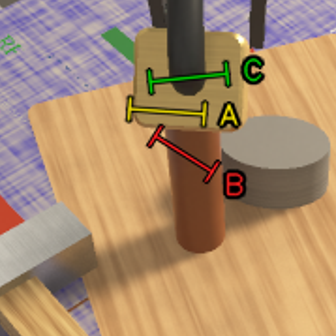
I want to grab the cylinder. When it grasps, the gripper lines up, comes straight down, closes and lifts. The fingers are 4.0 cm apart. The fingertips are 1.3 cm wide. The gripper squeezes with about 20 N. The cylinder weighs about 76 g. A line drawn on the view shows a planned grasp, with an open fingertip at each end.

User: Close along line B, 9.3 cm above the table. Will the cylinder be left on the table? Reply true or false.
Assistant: true
